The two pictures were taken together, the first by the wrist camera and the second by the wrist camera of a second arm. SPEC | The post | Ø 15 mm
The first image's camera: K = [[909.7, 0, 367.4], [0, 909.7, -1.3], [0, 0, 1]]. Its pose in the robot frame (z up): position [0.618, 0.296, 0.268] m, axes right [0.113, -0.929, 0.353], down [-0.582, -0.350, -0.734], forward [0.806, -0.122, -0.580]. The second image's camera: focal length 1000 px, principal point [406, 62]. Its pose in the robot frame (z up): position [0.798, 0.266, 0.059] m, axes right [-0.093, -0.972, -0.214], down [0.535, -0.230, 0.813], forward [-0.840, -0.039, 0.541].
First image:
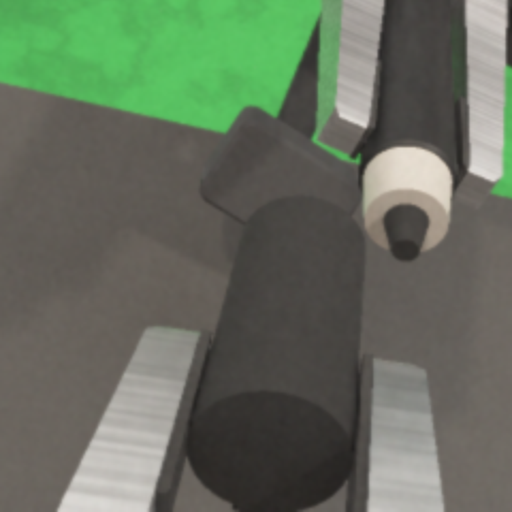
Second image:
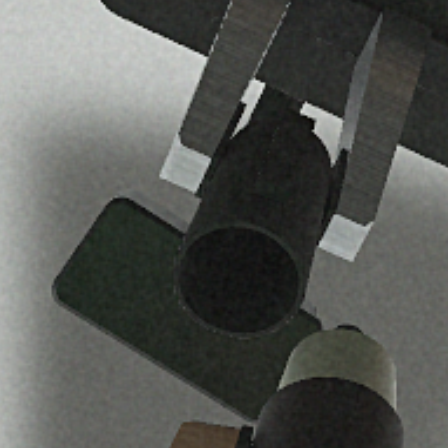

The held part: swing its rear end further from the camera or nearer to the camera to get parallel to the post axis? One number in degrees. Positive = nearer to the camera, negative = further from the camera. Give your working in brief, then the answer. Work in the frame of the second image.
Leading end at [238, 281]
30 mm back along its center line: [272, 182]
If it were straight, that would be at [278, 168]
The difference has a component of 14.2 px further from the camera
At about 5.27 px/mm, that's 14.2 / 5.27 = 2.7 mm
Its rear end leans asin(2.7 / 30) = 5° that way, so its leading end points nearer to the camera
Answer: +5
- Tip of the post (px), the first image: [405, 250]
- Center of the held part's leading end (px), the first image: [303, 247]
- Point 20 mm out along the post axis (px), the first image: [402, 356]
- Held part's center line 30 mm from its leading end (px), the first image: [276, 413]
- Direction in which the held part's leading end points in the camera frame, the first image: [0.04, -0.38, 0.92]
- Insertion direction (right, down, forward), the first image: [0.06, -0.46, 0.88]
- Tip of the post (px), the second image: [347, 338]
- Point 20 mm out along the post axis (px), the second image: [363, 249]
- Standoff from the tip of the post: 6.3 mm
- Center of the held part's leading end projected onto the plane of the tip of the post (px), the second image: [228, 310]
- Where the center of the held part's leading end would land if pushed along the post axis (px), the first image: [308, 218]
